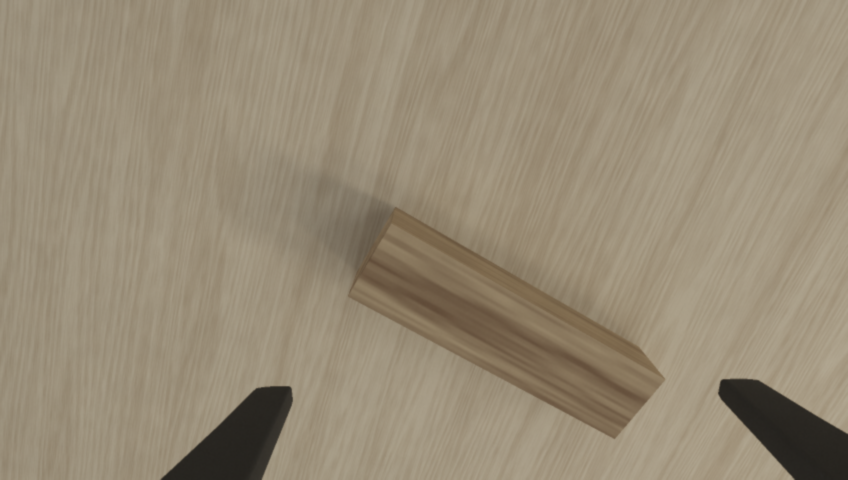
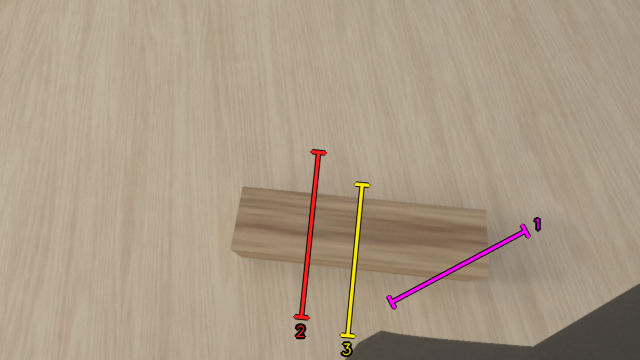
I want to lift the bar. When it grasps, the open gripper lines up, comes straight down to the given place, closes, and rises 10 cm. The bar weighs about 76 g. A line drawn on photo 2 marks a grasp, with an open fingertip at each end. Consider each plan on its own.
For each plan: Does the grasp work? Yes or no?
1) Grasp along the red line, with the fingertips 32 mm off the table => No
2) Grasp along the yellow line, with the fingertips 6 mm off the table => Yes
